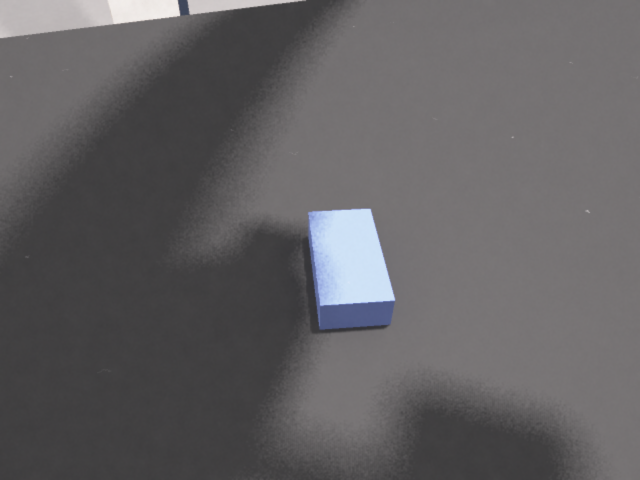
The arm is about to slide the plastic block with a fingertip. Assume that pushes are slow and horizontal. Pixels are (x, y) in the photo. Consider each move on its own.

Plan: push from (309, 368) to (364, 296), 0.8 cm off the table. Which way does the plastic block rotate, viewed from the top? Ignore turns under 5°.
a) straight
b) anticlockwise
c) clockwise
b

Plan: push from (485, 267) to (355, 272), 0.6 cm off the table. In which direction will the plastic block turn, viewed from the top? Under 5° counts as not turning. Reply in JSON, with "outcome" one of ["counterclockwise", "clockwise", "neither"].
{"outcome": "clockwise"}

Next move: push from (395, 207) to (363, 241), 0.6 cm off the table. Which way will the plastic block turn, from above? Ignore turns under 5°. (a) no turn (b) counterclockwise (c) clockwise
b

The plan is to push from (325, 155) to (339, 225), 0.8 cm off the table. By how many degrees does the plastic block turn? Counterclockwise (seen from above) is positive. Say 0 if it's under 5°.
0

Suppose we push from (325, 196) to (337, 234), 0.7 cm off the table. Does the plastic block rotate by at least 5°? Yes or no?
No

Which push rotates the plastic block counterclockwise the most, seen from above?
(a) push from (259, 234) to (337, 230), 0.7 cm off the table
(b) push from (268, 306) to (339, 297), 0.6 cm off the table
(b)
